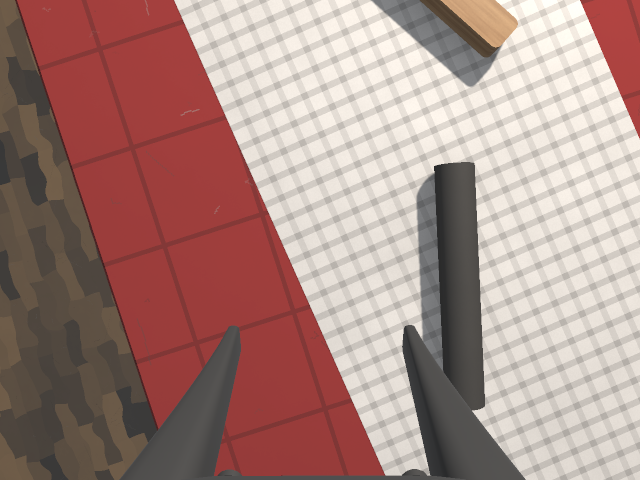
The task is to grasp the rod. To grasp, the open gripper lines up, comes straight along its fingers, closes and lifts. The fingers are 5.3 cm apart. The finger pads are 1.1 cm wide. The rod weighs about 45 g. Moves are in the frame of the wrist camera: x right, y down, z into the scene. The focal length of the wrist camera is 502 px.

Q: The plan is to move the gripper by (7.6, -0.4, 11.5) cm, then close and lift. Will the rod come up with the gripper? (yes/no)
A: yes

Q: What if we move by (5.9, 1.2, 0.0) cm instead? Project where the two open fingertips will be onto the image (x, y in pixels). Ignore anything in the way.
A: (422, 373) and (585, 372)

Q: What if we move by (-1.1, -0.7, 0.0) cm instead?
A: (205, 315) and (368, 314)

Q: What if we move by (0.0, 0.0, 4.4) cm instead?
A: (256, 317) and (385, 316)

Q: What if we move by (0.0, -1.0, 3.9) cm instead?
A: (255, 293) and (386, 293)

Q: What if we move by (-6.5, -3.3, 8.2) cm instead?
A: (134, 237) and (242, 236)

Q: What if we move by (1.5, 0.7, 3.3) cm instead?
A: (290, 340) and (426, 339)

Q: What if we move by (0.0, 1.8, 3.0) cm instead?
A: (252, 370) and (390, 370)

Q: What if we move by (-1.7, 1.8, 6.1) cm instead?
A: (223, 351) and (341, 350)
